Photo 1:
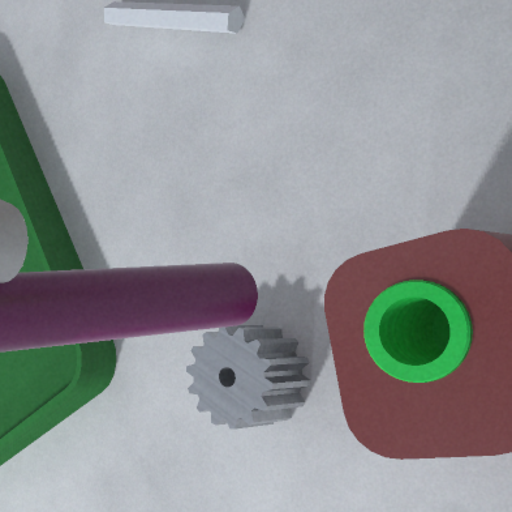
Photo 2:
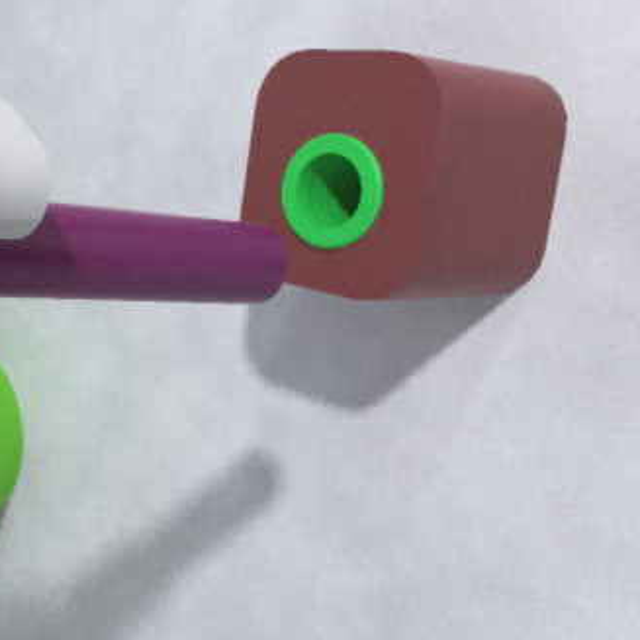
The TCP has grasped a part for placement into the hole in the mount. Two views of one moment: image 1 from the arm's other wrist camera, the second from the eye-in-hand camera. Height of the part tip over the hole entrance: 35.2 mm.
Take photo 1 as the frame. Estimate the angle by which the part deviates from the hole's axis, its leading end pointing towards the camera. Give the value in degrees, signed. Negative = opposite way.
2

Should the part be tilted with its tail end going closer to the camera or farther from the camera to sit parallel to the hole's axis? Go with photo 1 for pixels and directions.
closer
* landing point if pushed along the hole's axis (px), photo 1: (335, 296)

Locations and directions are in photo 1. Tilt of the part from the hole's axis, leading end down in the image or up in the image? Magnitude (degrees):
up, 4 degrees
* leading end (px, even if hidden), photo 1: (236, 293)
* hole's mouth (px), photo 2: (327, 191)
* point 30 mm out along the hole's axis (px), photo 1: (331, 333)
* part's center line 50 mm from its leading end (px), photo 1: (38, 309)

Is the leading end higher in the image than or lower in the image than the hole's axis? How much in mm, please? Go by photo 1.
higher, 7.6 mm

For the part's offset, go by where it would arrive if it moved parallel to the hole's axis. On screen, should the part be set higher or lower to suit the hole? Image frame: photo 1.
lower
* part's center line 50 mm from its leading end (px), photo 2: (19, 248)
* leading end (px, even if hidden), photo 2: (259, 264)
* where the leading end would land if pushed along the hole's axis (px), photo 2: (392, 262)

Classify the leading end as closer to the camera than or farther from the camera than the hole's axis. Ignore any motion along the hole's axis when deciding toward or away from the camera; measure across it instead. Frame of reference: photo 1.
farther
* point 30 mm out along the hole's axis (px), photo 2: (217, 185)
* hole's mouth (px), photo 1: (413, 331)

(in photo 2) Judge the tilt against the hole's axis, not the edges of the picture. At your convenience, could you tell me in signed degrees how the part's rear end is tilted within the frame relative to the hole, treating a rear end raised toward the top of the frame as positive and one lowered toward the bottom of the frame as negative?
+3°

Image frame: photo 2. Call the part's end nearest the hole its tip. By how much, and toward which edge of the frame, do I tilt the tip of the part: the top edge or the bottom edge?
3° toward the top edge
